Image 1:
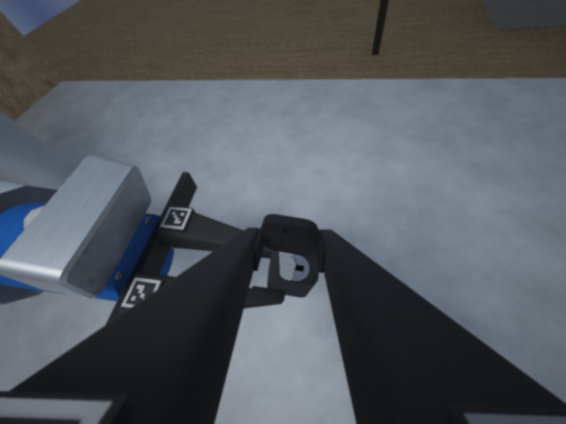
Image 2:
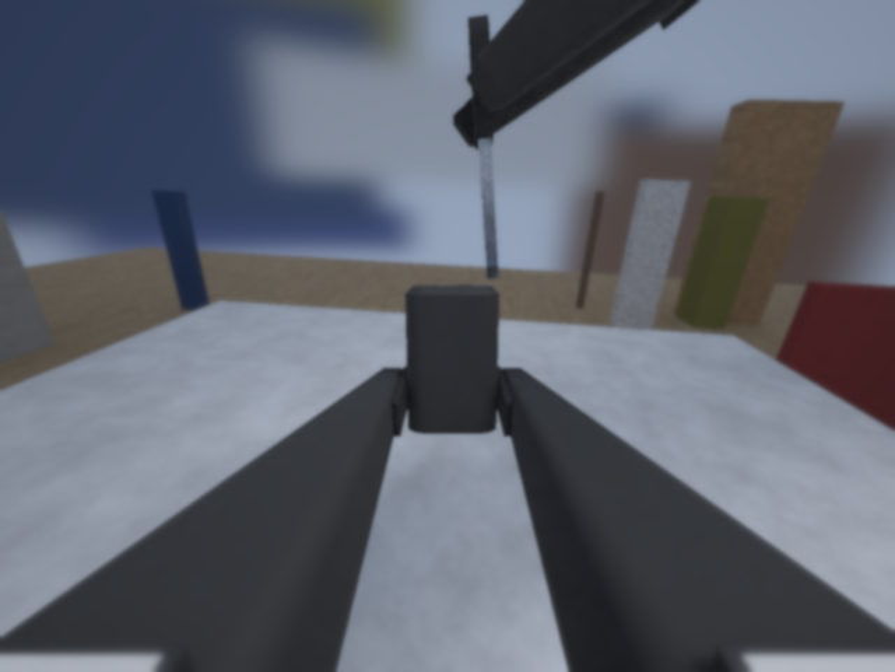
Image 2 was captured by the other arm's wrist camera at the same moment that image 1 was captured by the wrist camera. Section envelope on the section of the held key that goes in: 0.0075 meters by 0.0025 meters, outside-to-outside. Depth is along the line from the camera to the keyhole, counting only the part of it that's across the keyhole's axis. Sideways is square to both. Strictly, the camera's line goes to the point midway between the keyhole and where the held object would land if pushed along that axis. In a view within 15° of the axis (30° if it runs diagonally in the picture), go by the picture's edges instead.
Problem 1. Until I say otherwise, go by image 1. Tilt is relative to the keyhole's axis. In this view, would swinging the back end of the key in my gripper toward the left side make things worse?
Yes

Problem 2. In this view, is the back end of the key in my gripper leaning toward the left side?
Yes

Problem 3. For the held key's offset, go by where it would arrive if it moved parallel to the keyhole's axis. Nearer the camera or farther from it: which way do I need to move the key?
Farther from it.

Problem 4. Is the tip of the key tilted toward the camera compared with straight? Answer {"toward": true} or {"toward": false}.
{"toward": true}

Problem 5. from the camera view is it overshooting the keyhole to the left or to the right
to the left

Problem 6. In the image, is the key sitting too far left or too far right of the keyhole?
Left

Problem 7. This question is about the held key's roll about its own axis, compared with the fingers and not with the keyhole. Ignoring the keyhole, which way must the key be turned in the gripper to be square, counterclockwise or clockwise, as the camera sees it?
It must be turned counterclockwise in the gripper.

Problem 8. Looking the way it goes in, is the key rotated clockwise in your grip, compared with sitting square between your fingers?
Yes
